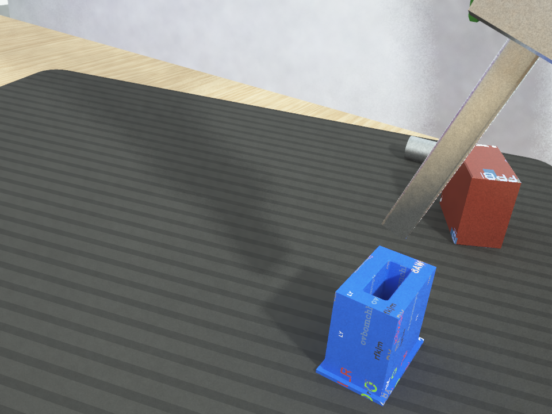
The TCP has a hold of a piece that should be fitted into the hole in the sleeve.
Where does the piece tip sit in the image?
(404, 218)
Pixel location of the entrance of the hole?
(388, 278)
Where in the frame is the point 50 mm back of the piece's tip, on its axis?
(490, 97)
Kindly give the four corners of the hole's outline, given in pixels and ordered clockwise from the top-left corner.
(388, 259), (412, 268), (387, 300), (361, 289)
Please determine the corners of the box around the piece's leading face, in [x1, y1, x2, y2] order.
[380, 197, 426, 241]
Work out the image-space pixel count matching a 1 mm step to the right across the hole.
2.8
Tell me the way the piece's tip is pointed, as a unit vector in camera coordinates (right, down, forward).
[-0.38, 0.72, 0.58]
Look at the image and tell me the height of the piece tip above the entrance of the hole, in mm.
26 mm
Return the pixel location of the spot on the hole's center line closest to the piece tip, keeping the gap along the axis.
(400, 217)
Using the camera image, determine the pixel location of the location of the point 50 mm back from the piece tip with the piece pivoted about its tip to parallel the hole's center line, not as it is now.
(434, 75)
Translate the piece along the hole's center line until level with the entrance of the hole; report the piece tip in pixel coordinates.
(391, 280)
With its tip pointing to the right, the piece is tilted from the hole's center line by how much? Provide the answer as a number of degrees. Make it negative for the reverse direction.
-20
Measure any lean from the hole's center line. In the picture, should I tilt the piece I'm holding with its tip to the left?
No
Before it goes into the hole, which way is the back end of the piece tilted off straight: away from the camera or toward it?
The back end is tilted 4° toward the camera.
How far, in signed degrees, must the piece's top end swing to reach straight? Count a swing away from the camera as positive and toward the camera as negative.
+4°
